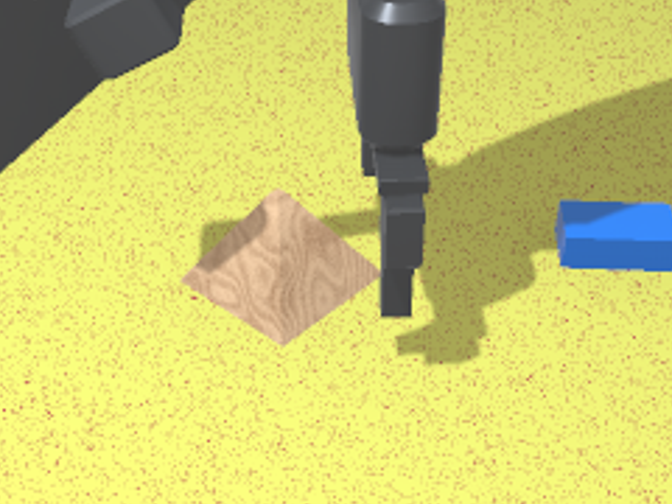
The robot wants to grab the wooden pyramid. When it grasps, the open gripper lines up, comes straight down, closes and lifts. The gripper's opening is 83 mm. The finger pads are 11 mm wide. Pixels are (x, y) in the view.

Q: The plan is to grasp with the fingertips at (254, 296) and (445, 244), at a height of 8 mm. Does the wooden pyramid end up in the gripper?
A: No
